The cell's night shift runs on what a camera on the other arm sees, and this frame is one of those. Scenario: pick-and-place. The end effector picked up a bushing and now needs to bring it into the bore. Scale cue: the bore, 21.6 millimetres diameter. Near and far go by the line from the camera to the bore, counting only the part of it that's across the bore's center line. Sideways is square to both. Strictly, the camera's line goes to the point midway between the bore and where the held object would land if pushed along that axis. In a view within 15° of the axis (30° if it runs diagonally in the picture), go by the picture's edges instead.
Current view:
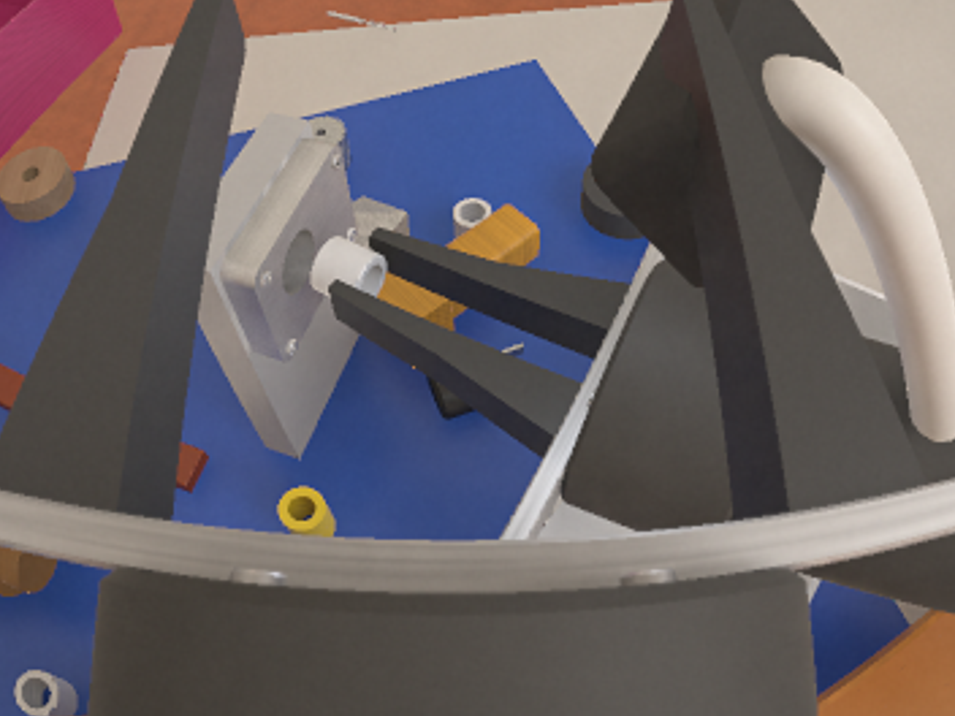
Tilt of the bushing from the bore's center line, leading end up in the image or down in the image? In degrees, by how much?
up, 9°
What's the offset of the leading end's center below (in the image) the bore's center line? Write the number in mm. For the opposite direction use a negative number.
-2.1
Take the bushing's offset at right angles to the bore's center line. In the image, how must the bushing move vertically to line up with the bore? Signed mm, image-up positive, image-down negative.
-2.1 mm
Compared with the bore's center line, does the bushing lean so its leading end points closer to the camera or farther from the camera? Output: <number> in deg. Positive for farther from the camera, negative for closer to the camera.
5
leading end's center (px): (328, 263)
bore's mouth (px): (299, 262)
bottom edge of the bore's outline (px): (290, 295)
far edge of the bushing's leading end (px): (340, 267)
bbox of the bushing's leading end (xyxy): [310, 236, 345, 290]
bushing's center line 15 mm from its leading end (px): (368, 282)
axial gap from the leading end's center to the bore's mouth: 8.9 mm
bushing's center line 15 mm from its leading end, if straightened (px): (372, 275)
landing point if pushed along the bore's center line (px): (303, 256)
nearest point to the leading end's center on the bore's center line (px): (324, 269)
